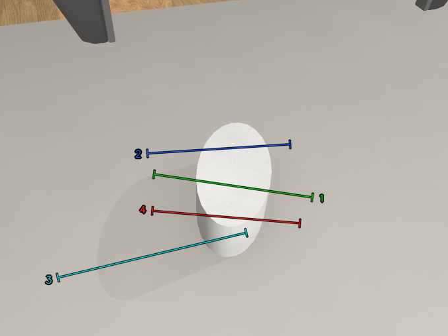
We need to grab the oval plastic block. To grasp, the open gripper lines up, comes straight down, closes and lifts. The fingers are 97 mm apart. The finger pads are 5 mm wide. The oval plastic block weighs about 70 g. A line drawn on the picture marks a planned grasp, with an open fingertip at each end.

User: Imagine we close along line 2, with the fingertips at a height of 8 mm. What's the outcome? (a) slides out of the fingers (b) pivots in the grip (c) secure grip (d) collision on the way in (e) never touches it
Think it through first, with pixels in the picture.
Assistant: Open fingertips: [147, 153] and [290, 144]
Way in: clear.
The fingers overlap it by 21 mm from their tips.
They meet a corner or a slope.
That's too steep for friction to hold.
Answer: a
